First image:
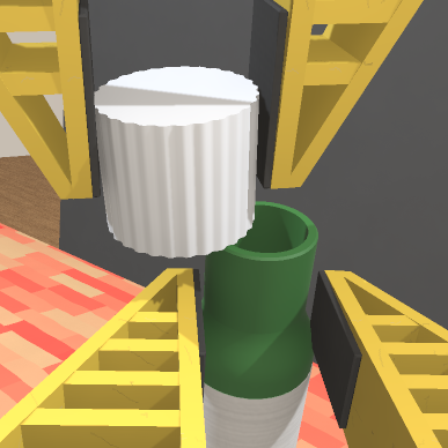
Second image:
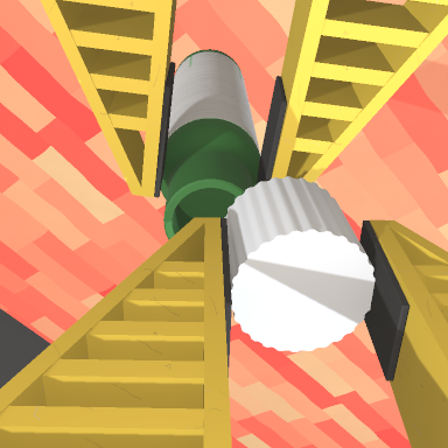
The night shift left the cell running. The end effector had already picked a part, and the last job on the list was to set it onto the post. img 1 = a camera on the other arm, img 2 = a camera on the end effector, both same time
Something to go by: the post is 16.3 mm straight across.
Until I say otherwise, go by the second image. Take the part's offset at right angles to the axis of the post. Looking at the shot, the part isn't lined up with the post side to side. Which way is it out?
Right
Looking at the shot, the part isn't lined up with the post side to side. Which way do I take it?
Left
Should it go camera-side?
Yes.
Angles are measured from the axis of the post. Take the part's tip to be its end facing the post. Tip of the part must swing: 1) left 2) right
2
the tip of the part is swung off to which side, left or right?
left
